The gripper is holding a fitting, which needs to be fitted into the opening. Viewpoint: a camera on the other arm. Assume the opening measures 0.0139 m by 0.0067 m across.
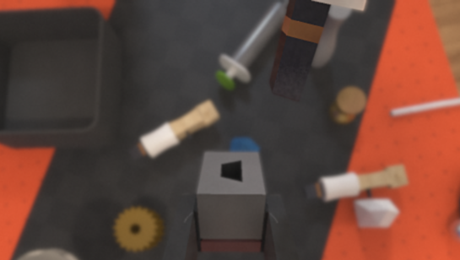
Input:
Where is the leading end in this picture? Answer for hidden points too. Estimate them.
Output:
(282, 90)
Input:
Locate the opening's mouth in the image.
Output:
(231, 170)
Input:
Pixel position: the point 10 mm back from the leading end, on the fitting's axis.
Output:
(297, 36)
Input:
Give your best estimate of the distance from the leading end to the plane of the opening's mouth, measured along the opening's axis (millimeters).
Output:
26.7 mm
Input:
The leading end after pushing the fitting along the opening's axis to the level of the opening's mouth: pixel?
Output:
(270, 193)
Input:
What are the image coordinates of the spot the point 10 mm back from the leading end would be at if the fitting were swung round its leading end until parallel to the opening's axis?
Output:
(288, 35)
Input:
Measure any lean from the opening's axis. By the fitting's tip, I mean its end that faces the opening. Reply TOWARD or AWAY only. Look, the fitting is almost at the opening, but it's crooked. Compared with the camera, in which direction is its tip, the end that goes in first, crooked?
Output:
AWAY
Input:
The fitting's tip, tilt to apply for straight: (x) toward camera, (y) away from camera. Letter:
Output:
x
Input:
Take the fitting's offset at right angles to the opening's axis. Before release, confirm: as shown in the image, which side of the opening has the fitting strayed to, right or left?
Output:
Right
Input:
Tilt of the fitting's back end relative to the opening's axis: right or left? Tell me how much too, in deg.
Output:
Right, 9°
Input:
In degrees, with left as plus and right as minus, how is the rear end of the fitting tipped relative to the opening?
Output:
-9°
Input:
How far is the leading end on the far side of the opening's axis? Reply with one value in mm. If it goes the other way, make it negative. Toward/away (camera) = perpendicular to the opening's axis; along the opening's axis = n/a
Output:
-11.8
